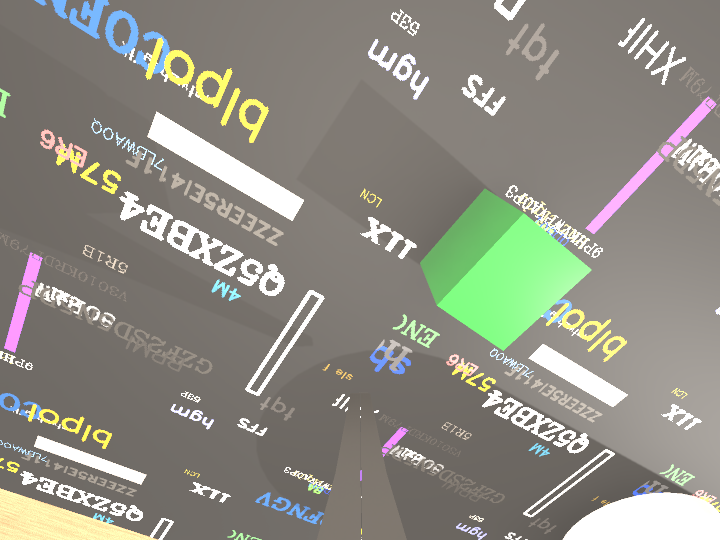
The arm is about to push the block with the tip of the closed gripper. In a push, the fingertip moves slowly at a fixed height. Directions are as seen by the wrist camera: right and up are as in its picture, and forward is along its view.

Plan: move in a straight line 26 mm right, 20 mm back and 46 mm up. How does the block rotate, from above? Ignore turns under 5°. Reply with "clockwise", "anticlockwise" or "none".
clockwise

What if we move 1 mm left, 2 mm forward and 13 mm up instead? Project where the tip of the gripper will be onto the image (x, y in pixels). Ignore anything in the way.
(357, 361)
